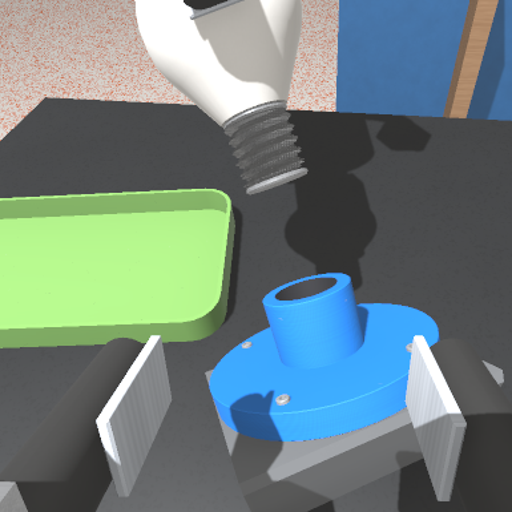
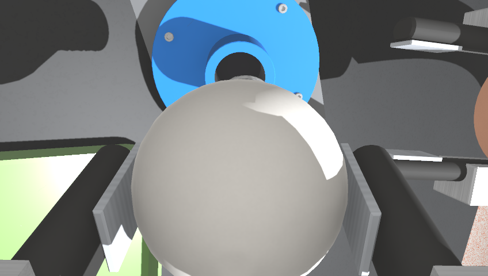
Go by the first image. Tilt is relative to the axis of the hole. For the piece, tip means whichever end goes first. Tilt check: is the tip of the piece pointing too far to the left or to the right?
right
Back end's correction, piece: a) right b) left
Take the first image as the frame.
a
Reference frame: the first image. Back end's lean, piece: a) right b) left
b
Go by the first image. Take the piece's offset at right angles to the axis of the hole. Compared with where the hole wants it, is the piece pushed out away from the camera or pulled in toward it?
Pulled in
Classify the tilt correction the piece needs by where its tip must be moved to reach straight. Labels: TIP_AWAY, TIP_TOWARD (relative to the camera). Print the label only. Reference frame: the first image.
TIP_AWAY
